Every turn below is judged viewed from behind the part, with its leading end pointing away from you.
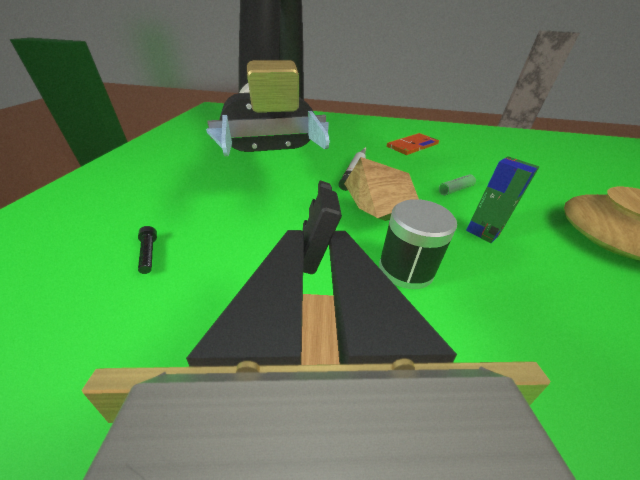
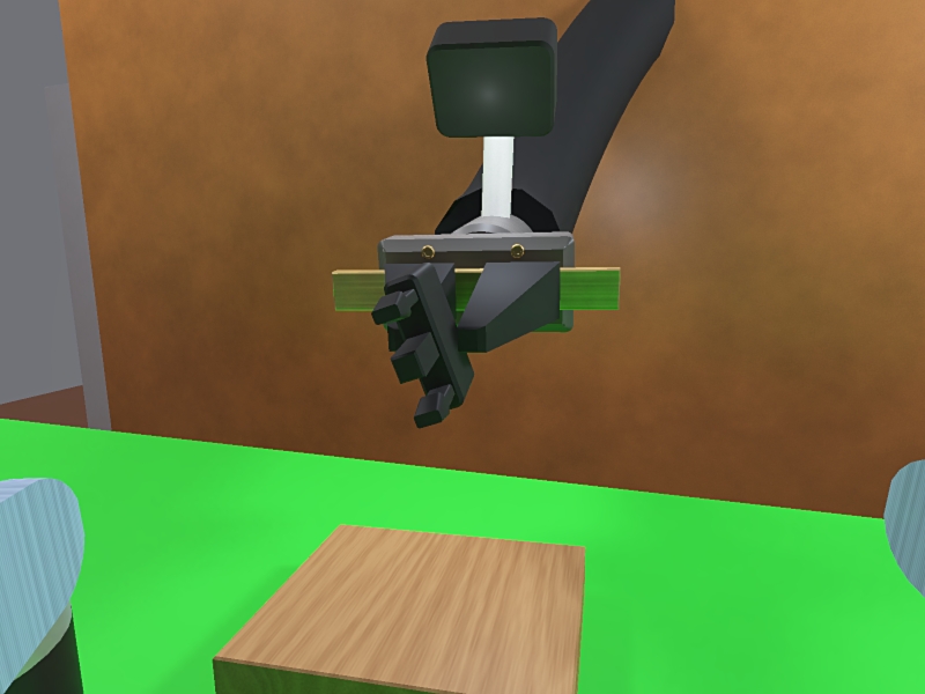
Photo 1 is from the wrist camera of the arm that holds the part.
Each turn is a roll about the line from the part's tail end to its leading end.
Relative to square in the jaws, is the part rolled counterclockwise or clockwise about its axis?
Clockwise

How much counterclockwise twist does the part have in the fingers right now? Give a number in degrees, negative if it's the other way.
-18
